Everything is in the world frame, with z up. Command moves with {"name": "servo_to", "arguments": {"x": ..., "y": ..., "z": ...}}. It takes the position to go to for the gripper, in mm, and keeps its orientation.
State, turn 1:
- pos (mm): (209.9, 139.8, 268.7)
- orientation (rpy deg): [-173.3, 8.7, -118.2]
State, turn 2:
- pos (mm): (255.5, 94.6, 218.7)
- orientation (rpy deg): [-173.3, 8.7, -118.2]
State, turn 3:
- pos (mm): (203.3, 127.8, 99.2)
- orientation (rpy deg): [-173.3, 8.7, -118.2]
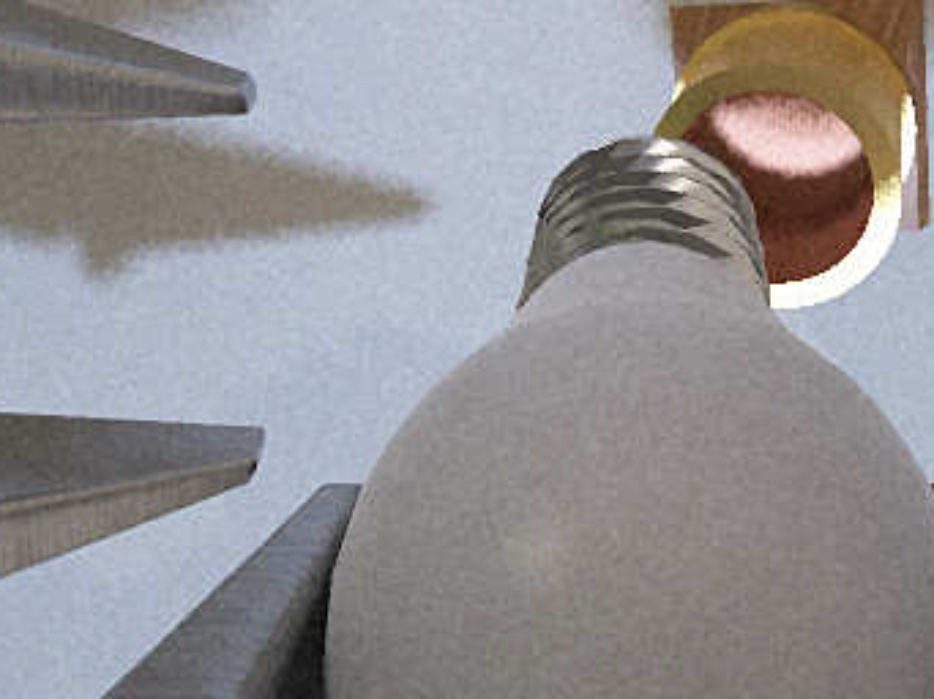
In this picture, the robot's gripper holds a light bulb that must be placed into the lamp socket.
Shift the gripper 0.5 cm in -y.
{"name": "servo_to", "arguments": {"x": 203.3, "y": 122.8, "z": 99.2}}

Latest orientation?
[-173.3, 8.7, -118.2]

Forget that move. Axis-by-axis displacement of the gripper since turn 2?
(-52.2, 33.2, -119.5)
